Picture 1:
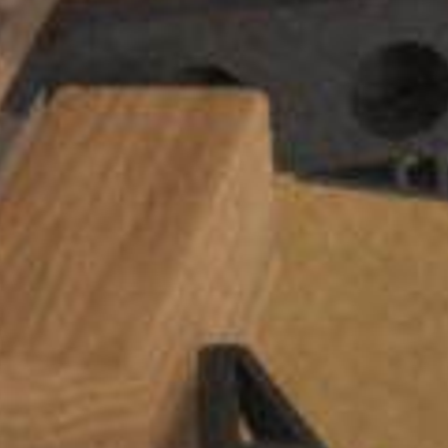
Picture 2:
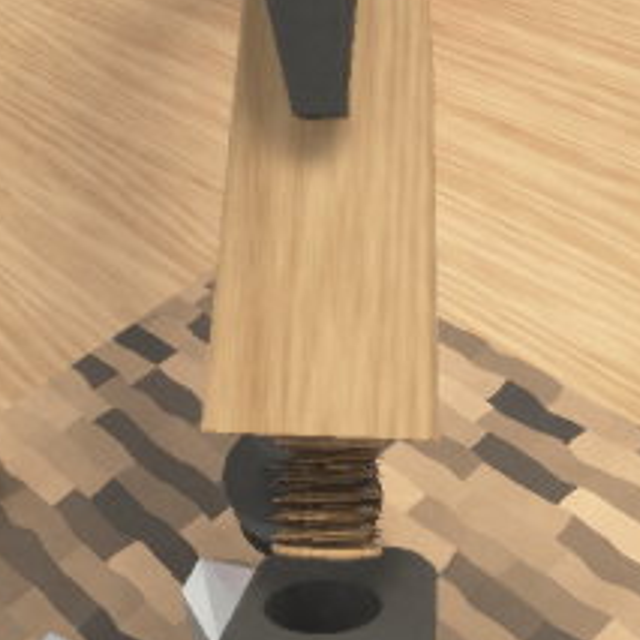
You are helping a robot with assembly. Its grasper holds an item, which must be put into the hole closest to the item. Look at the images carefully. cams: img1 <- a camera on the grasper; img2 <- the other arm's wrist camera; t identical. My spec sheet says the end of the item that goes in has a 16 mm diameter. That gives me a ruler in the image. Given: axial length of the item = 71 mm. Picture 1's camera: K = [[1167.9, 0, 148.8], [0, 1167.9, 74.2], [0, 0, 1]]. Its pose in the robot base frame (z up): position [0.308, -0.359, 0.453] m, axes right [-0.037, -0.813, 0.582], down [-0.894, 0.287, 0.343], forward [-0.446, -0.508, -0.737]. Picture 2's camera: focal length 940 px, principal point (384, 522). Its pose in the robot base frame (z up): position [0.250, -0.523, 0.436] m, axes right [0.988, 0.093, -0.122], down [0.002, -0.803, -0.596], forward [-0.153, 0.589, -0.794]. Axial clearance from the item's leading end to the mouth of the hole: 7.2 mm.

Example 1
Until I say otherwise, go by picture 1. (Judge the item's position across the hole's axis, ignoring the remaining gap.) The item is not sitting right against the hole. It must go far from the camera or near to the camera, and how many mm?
Far from the camera, by 1 mm.
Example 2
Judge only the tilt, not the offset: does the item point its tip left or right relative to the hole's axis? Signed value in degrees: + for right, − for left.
17
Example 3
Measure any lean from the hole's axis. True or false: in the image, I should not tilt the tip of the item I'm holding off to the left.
False
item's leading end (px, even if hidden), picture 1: (190, 133)
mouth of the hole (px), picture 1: (198, 114)
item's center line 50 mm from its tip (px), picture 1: (99, 331)
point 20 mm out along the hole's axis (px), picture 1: (213, 174)
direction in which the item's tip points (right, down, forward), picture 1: [0.24, -0.40, 0.89]
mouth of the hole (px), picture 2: (323, 605)
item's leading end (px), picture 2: (327, 553)
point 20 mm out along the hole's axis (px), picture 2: (320, 470)
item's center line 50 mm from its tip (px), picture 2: (339, 186)
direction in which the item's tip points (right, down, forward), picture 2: [-0.04, 1.00, 0.08]
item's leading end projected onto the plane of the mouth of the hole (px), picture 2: (327, 599)
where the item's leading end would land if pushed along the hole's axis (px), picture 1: (186, 113)
